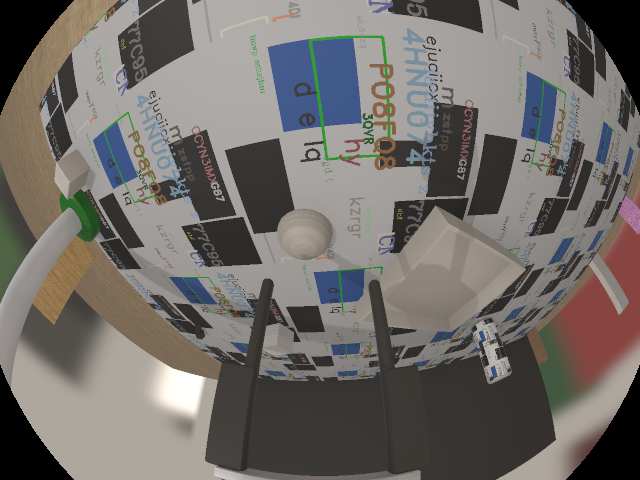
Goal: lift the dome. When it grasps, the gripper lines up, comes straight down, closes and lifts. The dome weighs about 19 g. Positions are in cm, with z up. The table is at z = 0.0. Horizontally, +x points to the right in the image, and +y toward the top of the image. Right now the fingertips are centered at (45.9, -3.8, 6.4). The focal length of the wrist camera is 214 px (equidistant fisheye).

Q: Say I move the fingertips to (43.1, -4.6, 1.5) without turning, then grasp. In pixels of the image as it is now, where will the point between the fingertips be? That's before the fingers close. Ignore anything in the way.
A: (288, 242)

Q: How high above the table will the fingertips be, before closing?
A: 1.5 cm

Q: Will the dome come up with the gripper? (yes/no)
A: no

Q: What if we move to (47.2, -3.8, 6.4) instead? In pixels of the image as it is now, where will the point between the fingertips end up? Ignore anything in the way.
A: (340, 283)

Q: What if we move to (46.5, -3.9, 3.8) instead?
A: (328, 256)

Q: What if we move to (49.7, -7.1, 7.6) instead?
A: (370, 322)

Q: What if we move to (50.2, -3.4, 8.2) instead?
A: (391, 301)
